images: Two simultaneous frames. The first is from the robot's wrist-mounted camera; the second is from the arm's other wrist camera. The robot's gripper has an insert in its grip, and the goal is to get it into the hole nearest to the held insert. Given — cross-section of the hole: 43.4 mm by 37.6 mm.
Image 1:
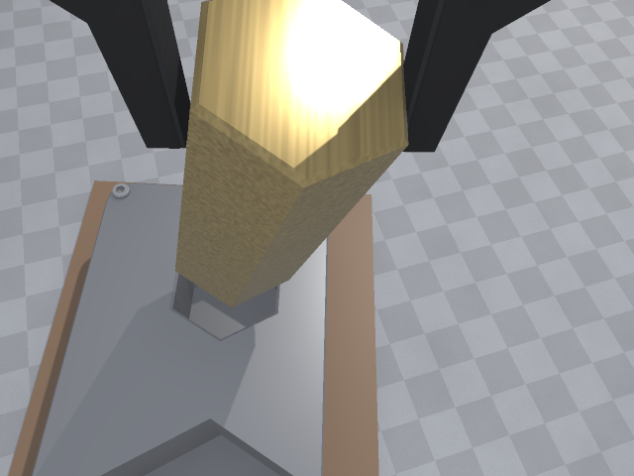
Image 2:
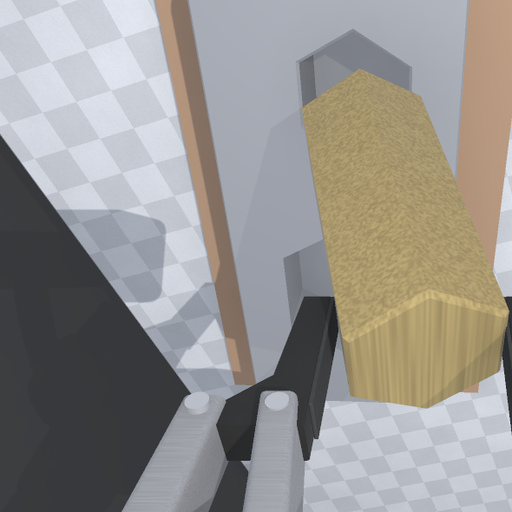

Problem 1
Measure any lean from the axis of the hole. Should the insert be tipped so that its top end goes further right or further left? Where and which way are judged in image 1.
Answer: left
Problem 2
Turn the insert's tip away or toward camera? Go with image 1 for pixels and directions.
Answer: toward
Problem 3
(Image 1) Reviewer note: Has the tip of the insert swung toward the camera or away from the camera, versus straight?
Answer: The tip has swung 13° away from the camera.
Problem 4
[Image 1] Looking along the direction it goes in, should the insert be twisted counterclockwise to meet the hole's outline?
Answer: No.
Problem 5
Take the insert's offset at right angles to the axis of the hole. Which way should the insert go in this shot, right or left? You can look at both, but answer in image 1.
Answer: It should go left.
